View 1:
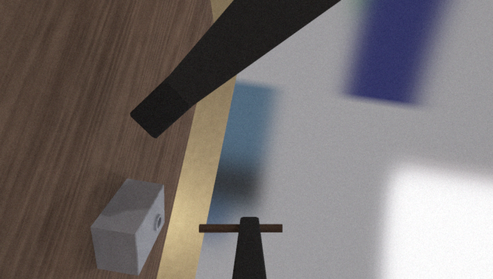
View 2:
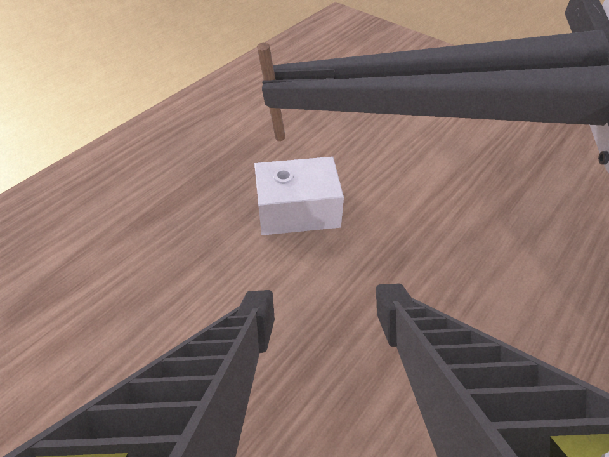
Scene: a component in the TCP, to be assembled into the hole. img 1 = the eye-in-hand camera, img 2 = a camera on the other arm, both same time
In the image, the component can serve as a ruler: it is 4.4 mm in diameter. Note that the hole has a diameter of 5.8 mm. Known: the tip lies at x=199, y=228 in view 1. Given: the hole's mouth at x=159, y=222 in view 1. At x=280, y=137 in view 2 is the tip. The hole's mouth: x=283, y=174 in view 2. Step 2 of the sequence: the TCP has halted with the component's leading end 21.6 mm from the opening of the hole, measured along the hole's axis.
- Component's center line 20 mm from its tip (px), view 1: x=237, y=228
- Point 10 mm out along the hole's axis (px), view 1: x=177, y=225
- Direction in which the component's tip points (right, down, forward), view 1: [-1.00, 0.00, 0.00]
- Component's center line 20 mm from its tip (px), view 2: x=273, y=100
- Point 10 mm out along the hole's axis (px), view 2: x=282, y=158
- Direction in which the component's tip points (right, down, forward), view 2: [0.09, 0.54, 0.84]
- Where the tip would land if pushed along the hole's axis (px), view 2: x=282, y=175
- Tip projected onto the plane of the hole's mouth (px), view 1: x=159, y=221

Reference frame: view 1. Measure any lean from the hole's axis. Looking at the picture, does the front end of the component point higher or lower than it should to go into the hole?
lower

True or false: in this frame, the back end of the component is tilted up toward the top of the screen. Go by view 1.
True

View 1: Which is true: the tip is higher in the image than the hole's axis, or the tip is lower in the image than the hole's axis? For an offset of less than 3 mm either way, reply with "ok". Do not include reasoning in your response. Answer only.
ok

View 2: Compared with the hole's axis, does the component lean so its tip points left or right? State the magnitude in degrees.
6° right

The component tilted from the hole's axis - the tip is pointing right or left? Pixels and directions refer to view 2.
Right
